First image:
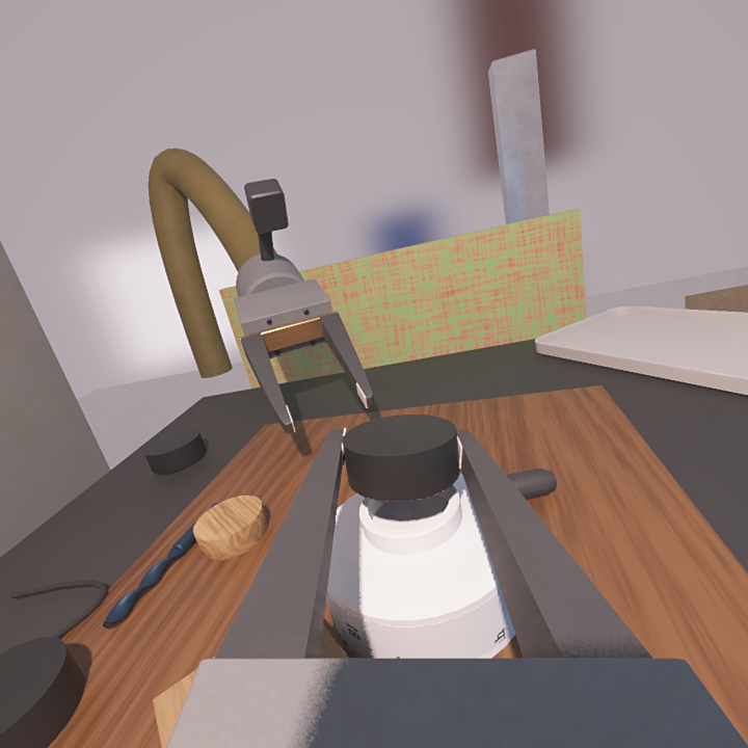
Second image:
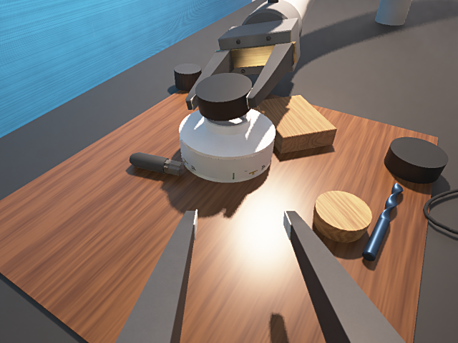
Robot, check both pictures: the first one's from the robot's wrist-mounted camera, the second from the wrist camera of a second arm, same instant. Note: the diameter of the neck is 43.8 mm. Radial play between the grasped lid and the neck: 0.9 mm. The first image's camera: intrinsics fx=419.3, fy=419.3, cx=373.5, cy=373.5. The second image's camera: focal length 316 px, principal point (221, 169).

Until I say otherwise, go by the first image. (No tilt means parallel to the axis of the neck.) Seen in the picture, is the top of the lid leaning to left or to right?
right
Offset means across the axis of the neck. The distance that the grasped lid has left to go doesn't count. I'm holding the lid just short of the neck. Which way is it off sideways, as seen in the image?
Right.
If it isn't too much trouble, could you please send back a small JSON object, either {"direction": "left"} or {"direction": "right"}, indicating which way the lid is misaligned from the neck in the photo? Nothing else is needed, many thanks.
{"direction": "right"}
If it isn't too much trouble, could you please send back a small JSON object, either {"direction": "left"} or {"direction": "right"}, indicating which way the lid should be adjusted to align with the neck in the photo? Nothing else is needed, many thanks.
{"direction": "left"}
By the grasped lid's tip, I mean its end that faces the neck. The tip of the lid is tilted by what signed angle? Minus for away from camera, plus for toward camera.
+6°
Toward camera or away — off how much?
4.5 mm away from the camera.
